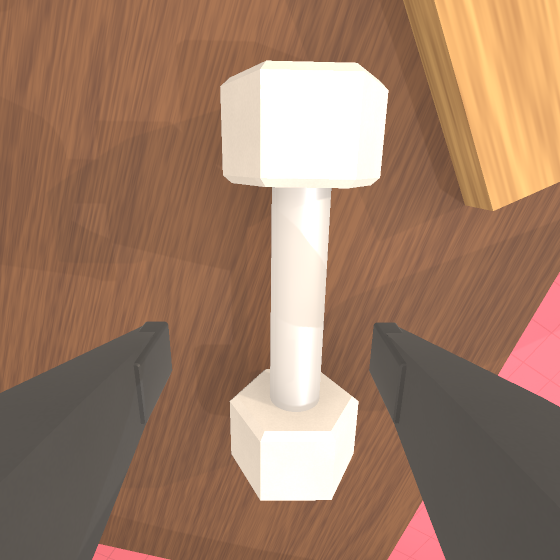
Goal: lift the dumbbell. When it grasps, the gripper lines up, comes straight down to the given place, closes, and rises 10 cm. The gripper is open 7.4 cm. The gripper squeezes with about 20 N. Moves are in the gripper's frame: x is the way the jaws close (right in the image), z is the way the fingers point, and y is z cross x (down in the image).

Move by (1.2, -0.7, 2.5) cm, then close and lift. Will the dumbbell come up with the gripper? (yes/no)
no

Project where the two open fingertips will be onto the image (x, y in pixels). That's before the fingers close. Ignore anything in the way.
(213, 305) and (384, 306)
